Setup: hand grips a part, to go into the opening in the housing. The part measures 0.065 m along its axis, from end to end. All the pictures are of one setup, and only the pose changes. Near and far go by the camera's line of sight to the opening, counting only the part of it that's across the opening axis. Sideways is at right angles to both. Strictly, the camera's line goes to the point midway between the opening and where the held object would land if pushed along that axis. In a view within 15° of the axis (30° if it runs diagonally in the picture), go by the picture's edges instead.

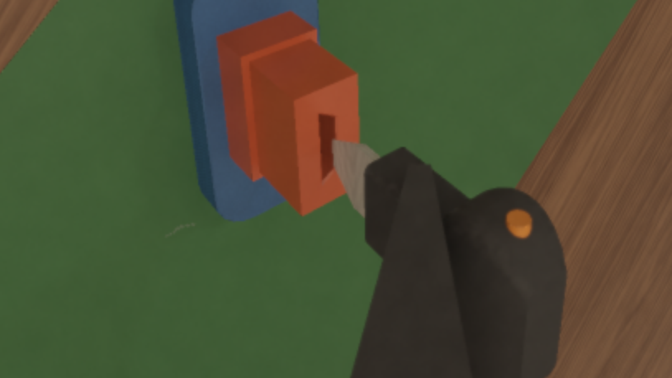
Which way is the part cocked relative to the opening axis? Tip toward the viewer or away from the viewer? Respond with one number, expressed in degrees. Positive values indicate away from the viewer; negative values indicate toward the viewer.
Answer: 0
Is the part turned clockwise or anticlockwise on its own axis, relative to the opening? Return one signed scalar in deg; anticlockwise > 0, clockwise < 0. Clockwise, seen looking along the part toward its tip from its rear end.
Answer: 0
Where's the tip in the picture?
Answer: (335, 151)
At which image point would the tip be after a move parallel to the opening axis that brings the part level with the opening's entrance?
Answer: (329, 145)

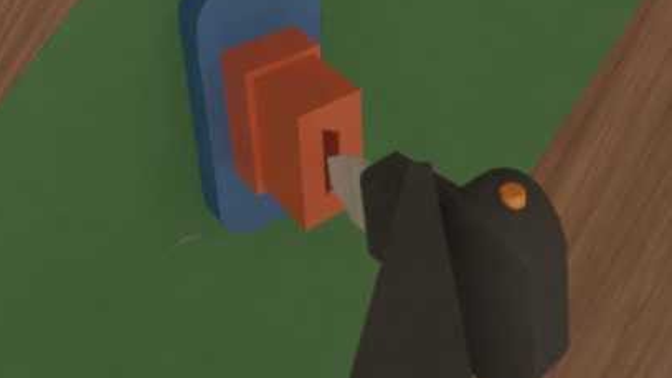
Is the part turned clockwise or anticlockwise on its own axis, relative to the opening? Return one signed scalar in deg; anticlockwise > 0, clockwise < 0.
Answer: 0
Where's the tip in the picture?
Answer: (331, 170)
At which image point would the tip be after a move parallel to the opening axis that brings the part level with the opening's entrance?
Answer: (325, 164)

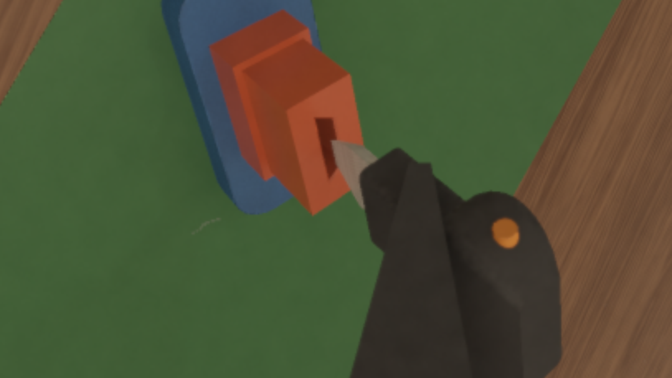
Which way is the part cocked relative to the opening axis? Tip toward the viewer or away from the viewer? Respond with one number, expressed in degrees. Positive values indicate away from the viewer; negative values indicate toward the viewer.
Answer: 0
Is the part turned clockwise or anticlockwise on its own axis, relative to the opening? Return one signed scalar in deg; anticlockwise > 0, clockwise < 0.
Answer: 0
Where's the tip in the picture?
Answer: (336, 150)
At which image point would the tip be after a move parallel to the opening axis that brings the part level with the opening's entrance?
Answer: (331, 146)

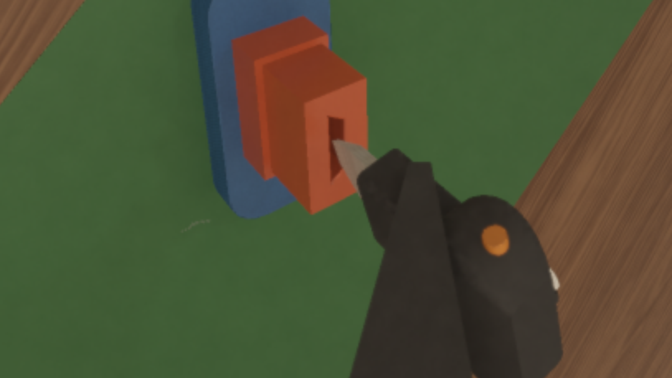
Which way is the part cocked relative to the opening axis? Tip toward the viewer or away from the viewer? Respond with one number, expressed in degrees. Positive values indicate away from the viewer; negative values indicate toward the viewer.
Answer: 0
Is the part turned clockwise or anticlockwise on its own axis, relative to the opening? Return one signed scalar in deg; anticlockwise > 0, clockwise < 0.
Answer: +13
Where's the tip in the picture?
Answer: (338, 149)
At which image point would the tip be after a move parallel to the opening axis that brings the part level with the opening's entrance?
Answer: (325, 137)

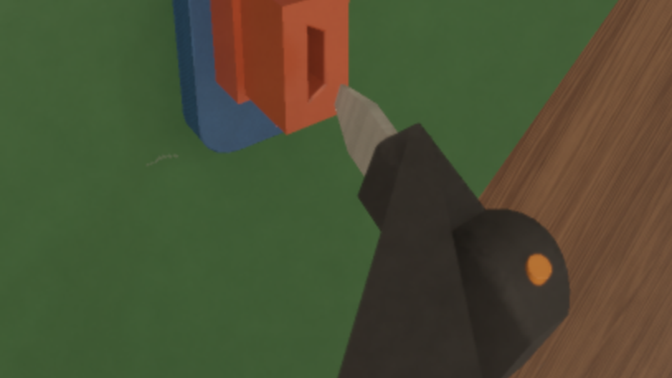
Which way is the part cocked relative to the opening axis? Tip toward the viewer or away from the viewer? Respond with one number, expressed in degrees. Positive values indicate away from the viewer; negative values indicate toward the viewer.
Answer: -18
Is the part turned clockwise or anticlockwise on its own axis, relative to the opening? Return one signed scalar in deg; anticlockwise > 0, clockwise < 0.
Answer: +2
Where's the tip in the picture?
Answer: (340, 93)
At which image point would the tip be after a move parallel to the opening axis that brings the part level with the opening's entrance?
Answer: (316, 74)

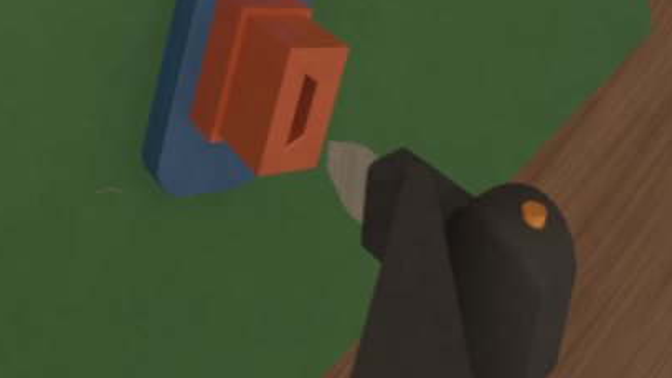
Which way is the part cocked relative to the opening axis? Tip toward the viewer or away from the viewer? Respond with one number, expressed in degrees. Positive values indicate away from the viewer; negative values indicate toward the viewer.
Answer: -2
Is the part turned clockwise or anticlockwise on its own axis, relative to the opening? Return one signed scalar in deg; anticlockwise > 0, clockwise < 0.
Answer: +13
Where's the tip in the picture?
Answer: (330, 154)
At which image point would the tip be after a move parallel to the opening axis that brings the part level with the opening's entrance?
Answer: (299, 126)

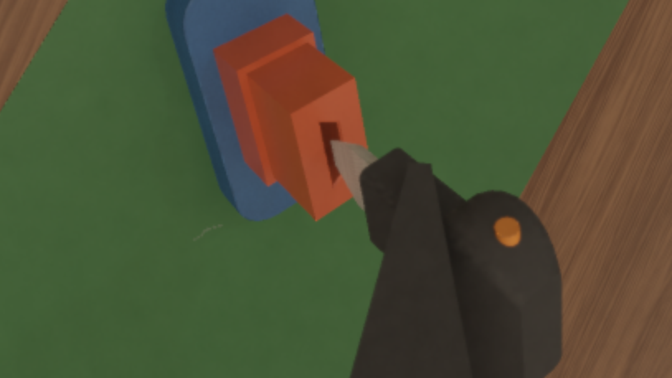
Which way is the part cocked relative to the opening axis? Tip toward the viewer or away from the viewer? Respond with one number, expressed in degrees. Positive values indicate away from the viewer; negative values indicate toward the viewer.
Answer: -1
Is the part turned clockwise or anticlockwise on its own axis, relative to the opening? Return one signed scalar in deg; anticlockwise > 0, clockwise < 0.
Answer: 0
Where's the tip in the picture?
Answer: (335, 151)
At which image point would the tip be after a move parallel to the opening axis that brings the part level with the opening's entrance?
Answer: (335, 150)

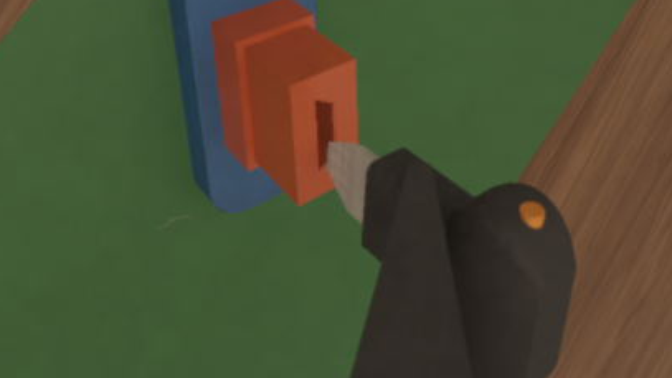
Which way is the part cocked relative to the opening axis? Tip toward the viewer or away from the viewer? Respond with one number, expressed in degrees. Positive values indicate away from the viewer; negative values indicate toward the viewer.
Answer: -2
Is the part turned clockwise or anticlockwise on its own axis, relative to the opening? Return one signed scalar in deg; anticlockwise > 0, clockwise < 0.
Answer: -6
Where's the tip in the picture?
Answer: (330, 154)
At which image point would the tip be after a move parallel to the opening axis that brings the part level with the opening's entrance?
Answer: (329, 153)
